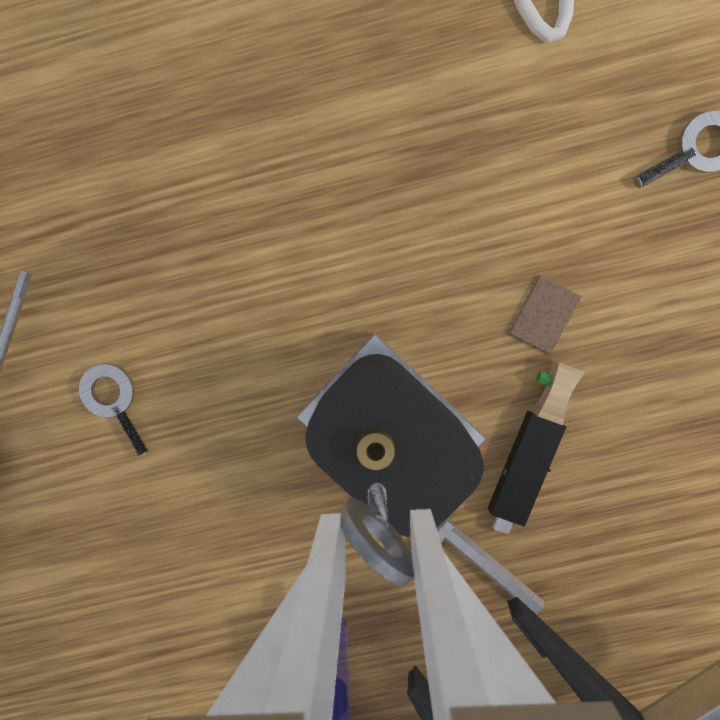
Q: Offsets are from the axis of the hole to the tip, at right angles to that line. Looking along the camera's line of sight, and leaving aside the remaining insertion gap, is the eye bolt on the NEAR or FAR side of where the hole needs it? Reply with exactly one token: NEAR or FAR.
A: FAR
